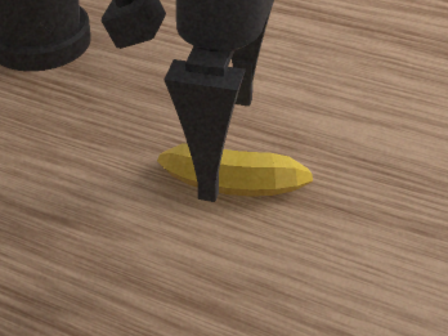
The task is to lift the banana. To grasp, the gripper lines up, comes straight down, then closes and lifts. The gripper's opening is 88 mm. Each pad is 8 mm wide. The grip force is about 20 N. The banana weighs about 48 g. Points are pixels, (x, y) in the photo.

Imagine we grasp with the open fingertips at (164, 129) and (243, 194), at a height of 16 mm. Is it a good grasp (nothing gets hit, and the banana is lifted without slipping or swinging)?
No
